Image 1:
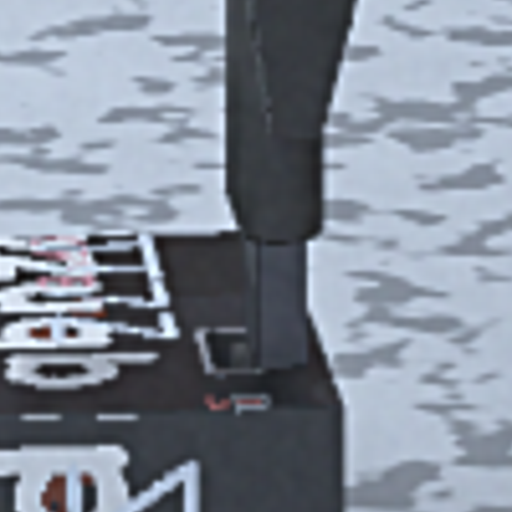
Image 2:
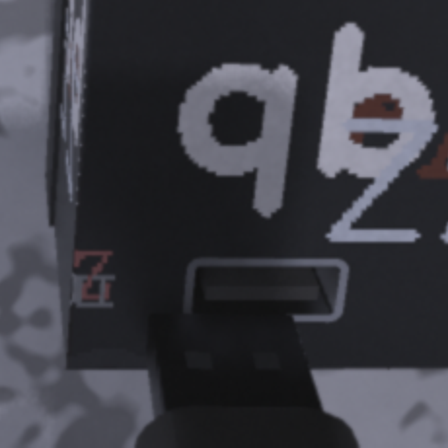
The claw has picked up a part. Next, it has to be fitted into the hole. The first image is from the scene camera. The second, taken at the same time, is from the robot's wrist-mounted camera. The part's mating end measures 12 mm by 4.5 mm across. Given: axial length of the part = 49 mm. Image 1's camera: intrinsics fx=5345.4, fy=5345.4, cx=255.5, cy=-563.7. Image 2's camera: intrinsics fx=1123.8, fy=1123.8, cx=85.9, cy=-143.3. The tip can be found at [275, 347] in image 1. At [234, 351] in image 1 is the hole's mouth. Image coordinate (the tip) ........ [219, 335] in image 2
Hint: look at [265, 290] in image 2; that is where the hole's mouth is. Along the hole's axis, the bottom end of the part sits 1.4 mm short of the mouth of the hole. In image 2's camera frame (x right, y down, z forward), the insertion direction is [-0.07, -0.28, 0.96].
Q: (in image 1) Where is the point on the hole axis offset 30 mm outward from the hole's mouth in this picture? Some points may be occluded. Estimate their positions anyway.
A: [233, 24]
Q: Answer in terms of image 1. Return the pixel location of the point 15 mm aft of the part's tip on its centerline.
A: [274, 185]
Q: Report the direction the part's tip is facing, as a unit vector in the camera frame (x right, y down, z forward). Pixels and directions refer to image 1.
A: [0.00, 0.99, 0.17]
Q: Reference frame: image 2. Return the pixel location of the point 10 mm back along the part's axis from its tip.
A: [239, 427]
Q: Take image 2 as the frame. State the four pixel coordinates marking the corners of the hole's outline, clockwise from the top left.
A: [195, 265], [341, 265], [334, 314], [190, 314]
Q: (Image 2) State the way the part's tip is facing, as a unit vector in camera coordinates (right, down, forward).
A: [-0.04, -0.27, 0.96]
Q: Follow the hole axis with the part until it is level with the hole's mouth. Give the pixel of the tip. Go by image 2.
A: [215, 323]
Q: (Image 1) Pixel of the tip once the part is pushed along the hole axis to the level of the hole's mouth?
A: [275, 363]
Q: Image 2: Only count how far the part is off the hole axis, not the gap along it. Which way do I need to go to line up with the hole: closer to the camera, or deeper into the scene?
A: Closer to the camera.
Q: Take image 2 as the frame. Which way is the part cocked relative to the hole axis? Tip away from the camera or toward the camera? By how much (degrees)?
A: away, 1 degree
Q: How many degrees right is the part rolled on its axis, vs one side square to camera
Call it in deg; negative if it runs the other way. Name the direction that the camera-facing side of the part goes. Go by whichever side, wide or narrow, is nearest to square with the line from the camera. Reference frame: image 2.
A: 15
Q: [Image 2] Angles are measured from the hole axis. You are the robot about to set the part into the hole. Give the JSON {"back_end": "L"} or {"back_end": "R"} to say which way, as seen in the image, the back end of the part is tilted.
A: {"back_end": "L"}
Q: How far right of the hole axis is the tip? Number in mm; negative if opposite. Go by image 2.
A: -4.8
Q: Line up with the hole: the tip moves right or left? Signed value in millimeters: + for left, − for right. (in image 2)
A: -4.8
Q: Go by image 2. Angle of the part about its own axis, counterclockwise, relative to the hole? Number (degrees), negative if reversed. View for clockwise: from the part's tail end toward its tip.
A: 1
